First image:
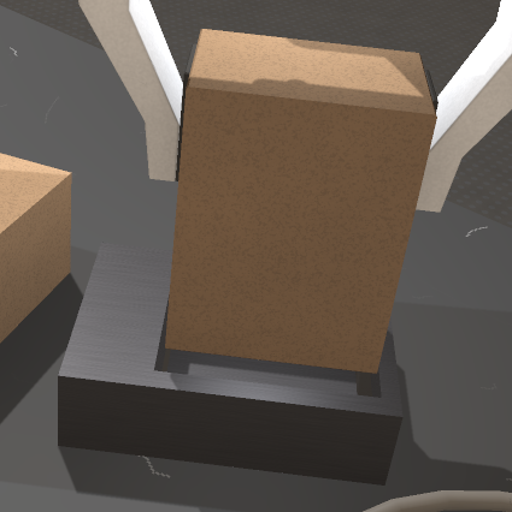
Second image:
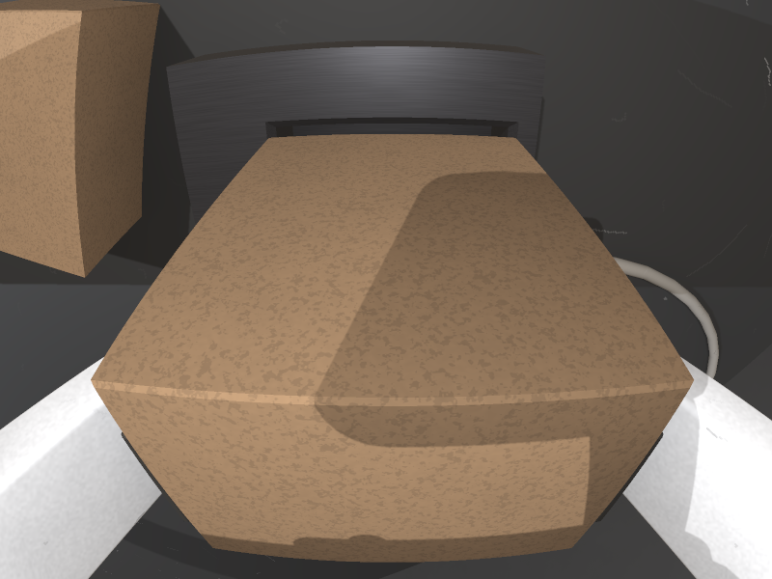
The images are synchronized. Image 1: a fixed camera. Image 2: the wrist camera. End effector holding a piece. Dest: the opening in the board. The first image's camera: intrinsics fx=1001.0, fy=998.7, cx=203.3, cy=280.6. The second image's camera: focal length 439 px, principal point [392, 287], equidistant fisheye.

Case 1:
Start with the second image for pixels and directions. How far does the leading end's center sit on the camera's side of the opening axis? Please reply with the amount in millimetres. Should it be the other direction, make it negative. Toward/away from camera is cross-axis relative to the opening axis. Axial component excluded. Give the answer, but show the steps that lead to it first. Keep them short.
The second image: leading end at [392, 210], opening at [392, 200]
The first image: leading end at [272, 319], opening at [269, 335]
Let g be the gap along the axis, d the offset away from the second image's camera, and s the offset to the right in the second image
s ≈ 0.1 mm
In the second image it looks 2.5 mm out along the axis: 0.41 g + 0.91 d = 2.5
In the first image it looks 4.7 mm out along the axis: 0.8 g - 0.59 d + 0.04 s = 4.7
Solving: g = 5.9 mm, d = 0.1 mm
Final answer: -0.1
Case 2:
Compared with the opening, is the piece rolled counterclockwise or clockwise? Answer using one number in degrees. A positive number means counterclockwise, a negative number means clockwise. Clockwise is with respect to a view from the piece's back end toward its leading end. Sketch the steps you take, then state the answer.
Across its leading end, its midline runs from [280, 212] to [504, 212]
Matched to the opening, that would run from [280, 212] to [504, 212]
So it's rolled about 0°
Final answer: 0
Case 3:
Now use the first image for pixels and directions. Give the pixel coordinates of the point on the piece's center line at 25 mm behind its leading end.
[283, 245]
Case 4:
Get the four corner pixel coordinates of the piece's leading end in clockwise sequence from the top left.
[181, 271], [367, 292], [374, 373], [166, 348]
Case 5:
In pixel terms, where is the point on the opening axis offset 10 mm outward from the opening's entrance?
[274, 307]
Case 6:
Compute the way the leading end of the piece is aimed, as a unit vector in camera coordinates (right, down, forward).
[-0.09, 0.83, 0.56]
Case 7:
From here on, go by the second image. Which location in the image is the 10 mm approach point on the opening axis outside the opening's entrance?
[392, 217]
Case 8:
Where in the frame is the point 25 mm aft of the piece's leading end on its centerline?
[392, 265]
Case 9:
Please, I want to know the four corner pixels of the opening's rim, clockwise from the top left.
[273, 129], [510, 129], [493, 266], [291, 266]
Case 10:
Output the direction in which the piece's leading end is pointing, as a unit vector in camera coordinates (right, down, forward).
[0.00, -0.58, 0.81]
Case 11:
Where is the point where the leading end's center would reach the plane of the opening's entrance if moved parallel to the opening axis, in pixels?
[392, 201]
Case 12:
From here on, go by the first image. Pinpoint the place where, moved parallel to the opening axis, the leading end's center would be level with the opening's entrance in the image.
[269, 335]
